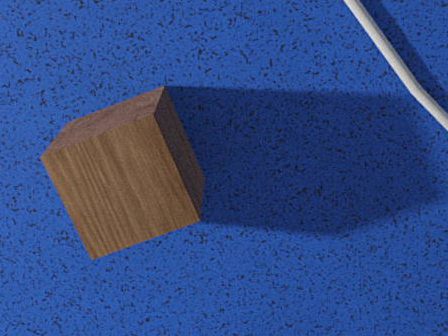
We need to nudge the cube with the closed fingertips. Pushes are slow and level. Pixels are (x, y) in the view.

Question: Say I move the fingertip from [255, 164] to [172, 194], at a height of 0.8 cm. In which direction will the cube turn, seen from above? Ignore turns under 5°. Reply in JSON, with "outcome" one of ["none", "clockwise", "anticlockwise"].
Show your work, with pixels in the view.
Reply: In the view, it goes mostly left.
The center of mass is at [129, 168]. Projected to the push's height, it's at [134, 156].
The push's line passes below the center of mass.
Pushing left, below the center of mass, turns it clockwise.
Answer: {"outcome": "clockwise"}
